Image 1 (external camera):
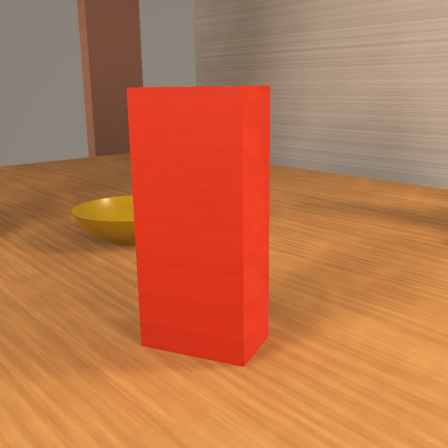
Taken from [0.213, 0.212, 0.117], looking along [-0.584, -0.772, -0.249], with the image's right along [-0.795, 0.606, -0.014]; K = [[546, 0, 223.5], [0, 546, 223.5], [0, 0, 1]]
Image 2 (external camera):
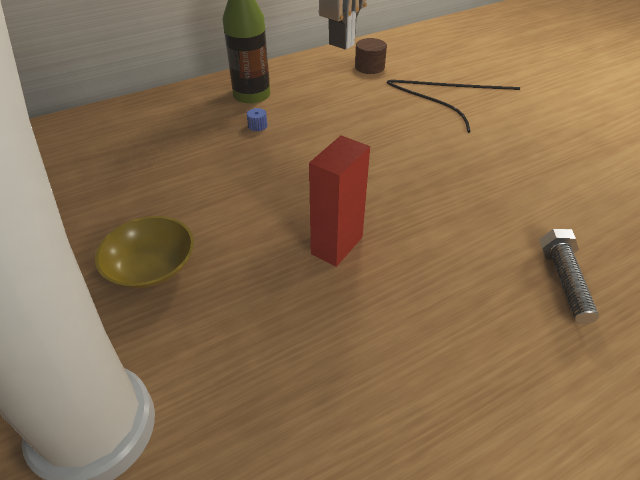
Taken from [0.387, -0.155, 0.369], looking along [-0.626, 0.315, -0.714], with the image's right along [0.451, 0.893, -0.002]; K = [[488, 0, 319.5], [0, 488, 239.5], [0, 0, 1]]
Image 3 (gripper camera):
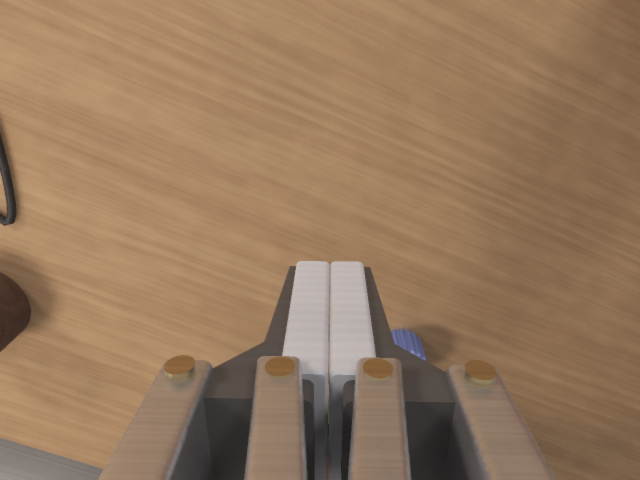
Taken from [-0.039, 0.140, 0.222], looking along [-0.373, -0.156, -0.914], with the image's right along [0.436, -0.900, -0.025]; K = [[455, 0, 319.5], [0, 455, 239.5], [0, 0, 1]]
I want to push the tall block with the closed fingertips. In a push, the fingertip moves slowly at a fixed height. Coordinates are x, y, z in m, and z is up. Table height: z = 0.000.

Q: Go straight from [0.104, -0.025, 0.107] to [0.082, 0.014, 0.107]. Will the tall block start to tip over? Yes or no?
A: Yes
